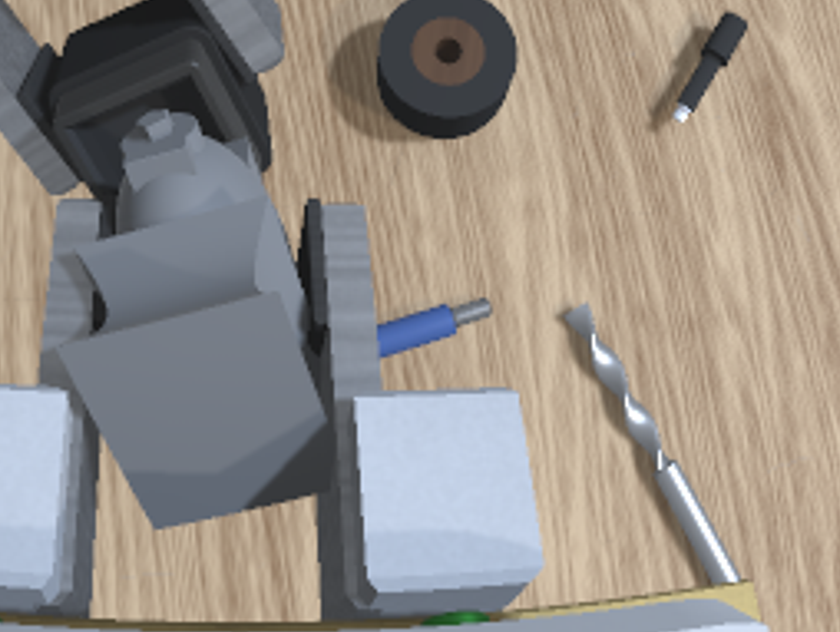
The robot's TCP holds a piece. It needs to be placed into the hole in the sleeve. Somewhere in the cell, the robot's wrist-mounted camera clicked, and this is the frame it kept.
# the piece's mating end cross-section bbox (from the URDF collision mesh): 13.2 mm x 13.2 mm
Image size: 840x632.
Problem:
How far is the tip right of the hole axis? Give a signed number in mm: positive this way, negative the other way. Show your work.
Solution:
Tip at (209, 197), hole at (158, 158)
Gap along the axis ≈ 3.8 mm
Pushed straight in, it lands at (209, 181)
Its miss has a component of 51.9 px right
Scale that way ≈ 8.42 px/mm
Offset = 51.9 / 8.42 = 6.2 mm
=> 6.2

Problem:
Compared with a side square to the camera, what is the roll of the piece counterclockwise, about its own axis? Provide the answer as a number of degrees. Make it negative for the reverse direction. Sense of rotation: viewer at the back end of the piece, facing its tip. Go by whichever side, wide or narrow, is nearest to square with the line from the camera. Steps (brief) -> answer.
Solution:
Across its tip, its midline runs from (158, 211) to (260, 183)
Square to the camera, that would run from (155, 197) to (263, 197)
So it's rolled about 18° counterclockwise
=> 18

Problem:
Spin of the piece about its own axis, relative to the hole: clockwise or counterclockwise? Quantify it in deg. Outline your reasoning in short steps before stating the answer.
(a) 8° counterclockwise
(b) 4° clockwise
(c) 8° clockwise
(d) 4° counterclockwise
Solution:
Across its tip, its midline runs from (158, 211) to (260, 183)
Matched to the hole, that would run from (161, 217) to (258, 177)
So it's rolled about 8° clockwise
=> c

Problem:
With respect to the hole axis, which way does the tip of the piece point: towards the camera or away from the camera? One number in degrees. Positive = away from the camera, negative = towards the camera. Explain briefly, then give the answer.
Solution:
If it were straight, the piece would be seen about 31° from end-on
It's seen about 31° from end-on
Its back end leans 31 - 31 = 0°
=> 0

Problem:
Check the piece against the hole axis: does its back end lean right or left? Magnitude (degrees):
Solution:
0°

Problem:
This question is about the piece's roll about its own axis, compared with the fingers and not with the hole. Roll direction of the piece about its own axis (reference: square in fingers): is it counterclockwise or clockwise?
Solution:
counterclockwise

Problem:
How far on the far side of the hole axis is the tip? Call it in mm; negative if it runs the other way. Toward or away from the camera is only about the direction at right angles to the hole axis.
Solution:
2.8

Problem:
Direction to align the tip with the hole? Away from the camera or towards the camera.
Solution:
towards
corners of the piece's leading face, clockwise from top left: (140, 167), (244, 137), (276, 226), (175, 253)
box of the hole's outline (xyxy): [72, 81, 243, 229]
